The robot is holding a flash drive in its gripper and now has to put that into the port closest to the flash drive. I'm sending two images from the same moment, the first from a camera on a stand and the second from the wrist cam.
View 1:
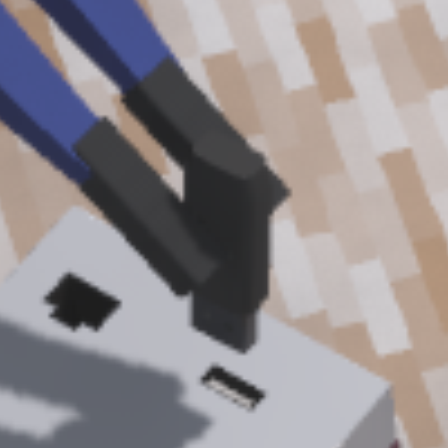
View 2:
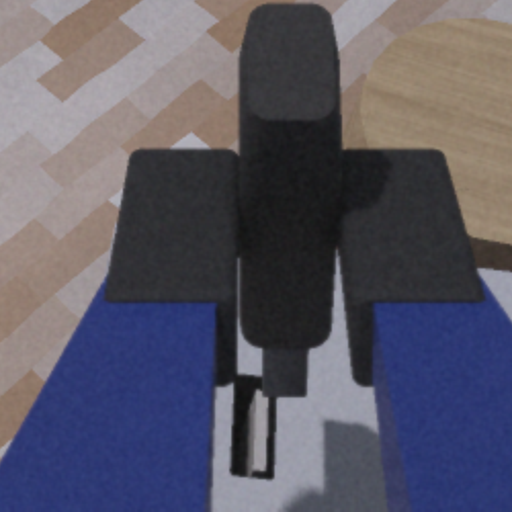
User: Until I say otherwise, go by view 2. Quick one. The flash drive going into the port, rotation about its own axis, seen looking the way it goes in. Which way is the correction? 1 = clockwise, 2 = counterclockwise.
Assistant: 1

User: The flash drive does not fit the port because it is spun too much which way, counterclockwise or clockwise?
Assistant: counterclockwise

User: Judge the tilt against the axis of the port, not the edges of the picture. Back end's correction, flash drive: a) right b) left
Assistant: a
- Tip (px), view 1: [224, 334]
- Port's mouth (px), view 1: [232, 387]
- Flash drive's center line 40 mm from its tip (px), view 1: [228, 181]
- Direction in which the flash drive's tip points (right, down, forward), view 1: [-0.10, 0.66, 0.74]
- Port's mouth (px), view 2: [254, 425]
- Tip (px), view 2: [283, 346]
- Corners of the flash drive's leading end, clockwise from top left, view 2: [261, 295], [304, 295], [306, 398], [261, 398]
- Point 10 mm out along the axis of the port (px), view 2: [270, 381]
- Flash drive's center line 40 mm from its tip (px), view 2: [289, 109]
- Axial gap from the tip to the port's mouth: 17.7 mm
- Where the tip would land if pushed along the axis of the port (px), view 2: [253, 426]
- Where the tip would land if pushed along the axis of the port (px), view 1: [232, 387]

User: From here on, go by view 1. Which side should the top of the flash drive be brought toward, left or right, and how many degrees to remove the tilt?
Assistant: Left, 7.0°
